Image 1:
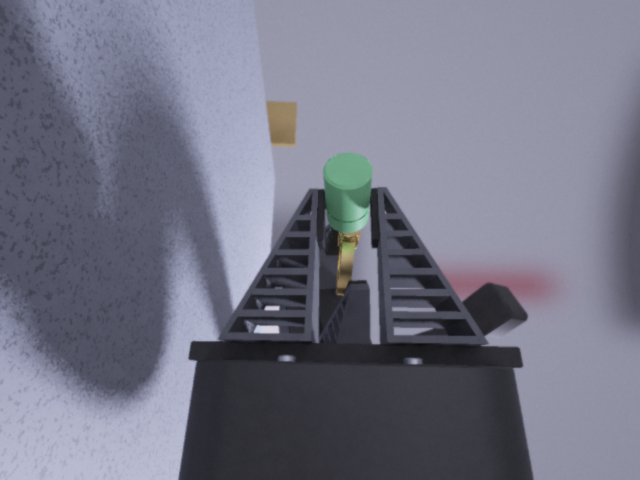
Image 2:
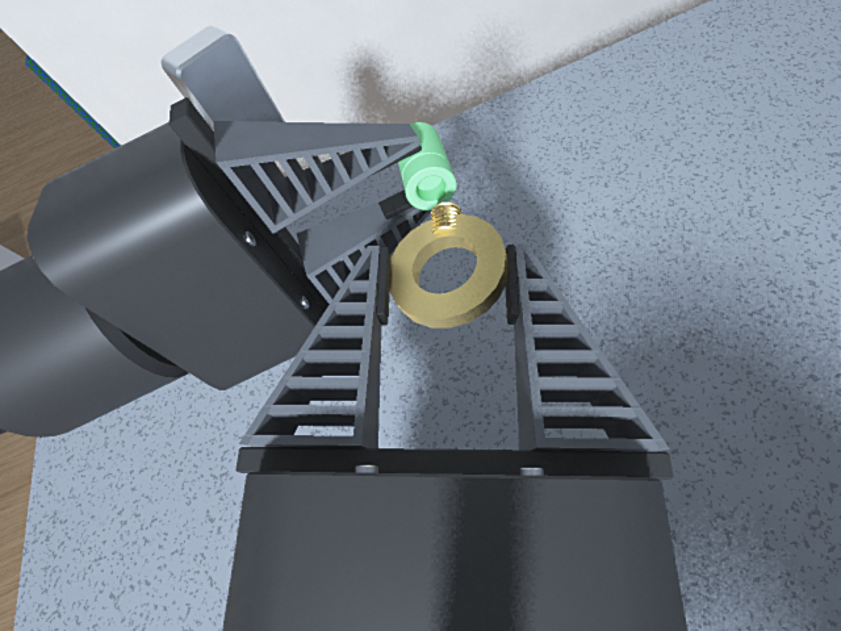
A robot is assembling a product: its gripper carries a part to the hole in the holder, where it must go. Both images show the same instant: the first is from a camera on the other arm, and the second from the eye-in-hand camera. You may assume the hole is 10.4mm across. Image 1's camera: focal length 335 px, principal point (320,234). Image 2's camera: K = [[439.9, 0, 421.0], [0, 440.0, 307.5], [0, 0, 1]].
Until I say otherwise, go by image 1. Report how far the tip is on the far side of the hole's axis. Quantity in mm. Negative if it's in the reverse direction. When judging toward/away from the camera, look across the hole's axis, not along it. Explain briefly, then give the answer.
Image 1: tip at (350,229), hole at (347,216)
Image 2: tip at (446,211), hole at (431,190)
Let g be the gap along the axis, d the offset away from image 1's camera, and s the offset to the right in image 1
s ≈ 1.3 mm
In image 1 it looks 6.1 mm out along the axis: 0.57 g - 0.82 d + 0.01 s = 6.1
In image 2 it looks 2.5 mm across the axis (right is positive): 1.0 d - 0.05 s = 2.5
Solving: g = 14.4 mm, d = 2.6 mm
=> 2.6
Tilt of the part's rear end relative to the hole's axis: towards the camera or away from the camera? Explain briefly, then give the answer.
Tip at (350,229)
30 mm back along its center line: (343,269)
If it were straight, that would be at (349,258)
The difference has a component of 12.0 px towards the camera
At about 1.67 px/mm, that's 12.0 / 1.67 = 7.2 mm
Its rear end leans asin(7.2 / 30) = 14° that way, so its tip points away from the camera
=> towards
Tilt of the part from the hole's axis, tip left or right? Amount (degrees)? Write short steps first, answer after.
Tip at (350,229)
30 mm back along its center line: (343,269)
If it were straight, that would be at (349,258)
The difference has a component of 5.6 px left
At about 1.87 px/mm, that's 5.6 / 1.87 = 3.0 mm
Its rear end leans asin(3.0 / 30) = 6° that way, so its tip points right
=> right, 6°
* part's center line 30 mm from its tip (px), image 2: (447,293)
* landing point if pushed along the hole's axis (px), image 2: (437,184)
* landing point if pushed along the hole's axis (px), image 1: (350,211)
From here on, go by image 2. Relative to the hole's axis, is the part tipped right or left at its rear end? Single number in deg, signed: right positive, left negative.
-14
